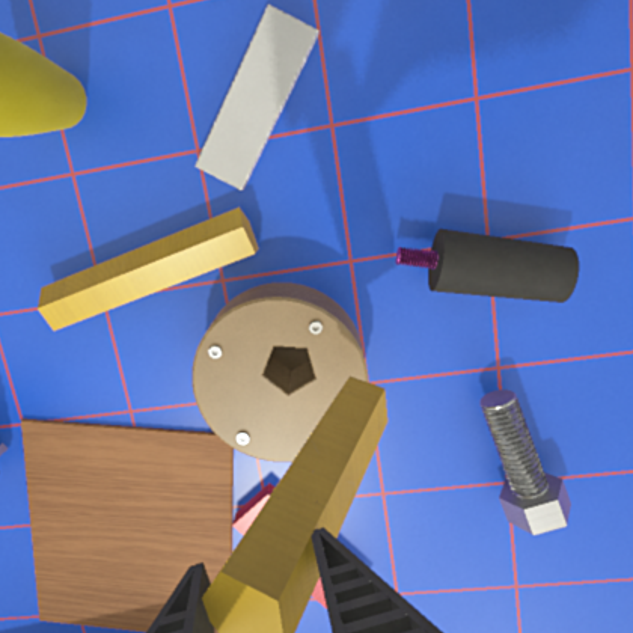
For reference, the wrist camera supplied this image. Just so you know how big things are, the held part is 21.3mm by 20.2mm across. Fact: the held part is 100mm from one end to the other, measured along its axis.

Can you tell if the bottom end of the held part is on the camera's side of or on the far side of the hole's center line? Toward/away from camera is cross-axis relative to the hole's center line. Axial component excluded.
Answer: Far side
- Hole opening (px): x=289, y=368
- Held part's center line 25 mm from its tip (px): x=342, y=437
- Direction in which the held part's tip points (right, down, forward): [0.41, -0.29, 0.86]
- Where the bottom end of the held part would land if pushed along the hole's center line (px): x=356, y=373
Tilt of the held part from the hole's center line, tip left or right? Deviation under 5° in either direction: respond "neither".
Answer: Right
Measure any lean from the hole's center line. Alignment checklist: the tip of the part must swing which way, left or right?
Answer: left
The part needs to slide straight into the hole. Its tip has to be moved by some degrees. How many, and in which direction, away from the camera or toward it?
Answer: 3 degrees, away from the camera.
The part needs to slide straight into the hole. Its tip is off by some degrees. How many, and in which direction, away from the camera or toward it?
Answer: 3 degrees, toward the camera.
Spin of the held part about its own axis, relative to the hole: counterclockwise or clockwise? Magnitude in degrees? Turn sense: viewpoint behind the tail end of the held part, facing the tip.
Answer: 9° clockwise
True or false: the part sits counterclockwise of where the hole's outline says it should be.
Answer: False.
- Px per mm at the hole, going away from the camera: 2.2
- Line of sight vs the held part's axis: 31°
